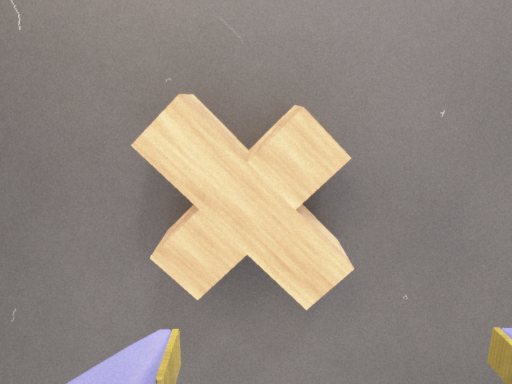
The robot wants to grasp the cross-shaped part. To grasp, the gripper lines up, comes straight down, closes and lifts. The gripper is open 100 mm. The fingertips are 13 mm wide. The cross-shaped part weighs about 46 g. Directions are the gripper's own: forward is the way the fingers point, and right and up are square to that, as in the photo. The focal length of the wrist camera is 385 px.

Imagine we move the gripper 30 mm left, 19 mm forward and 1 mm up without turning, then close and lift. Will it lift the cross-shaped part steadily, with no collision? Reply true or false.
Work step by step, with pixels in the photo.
Open fingertips: [109, 311] and [378, 310]
Their height above the table: 18 mm
Way in: clear.
The fingers overlap it by 8 mm from their tips.
They only catch its edge, so the first finger pushes it aside.
Answer: false
